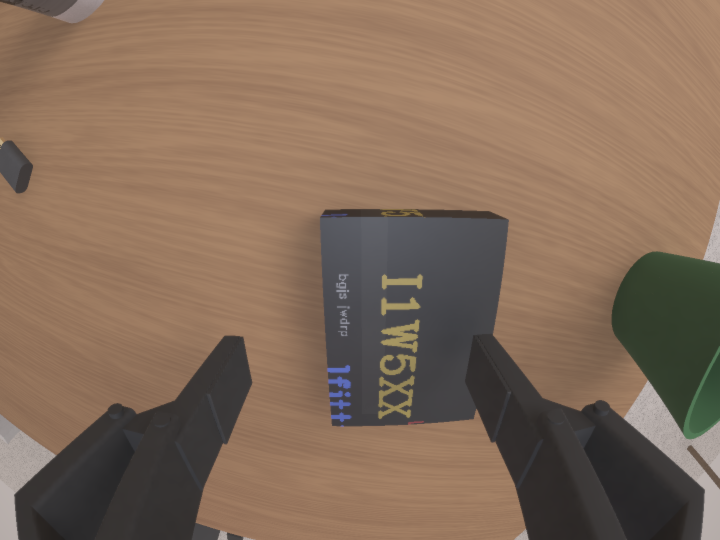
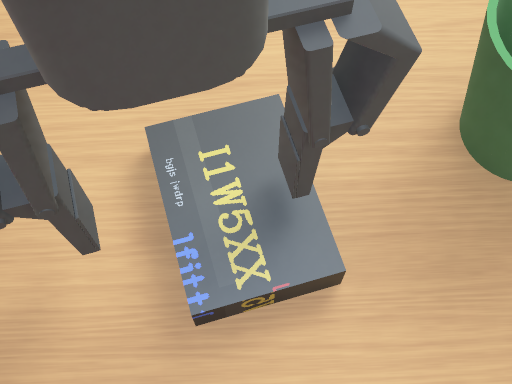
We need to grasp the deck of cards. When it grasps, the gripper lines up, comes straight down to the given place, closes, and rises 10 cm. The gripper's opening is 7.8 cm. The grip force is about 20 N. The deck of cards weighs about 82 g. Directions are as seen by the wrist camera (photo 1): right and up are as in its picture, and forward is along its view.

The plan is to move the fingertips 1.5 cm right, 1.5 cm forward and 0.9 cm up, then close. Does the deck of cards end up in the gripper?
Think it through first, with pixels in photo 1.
Open fingertips: (297, 328) and (492, 324)
Their height above the table: 1.1 cm
Way in: clear.
The fingers overlap it by 0.7 cm from their tips.
Width at the pads: 6.3 cm
Once gripped, the pads press on it head-on.
Weight: about 82 g
Center of mass: (409, 327), 0.1 cm horizontally from the middle of where it's gripped
The pads can hold that.
Answer: Yes

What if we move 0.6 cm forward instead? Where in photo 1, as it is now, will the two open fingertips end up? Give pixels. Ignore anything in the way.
(253, 356) and (463, 354)
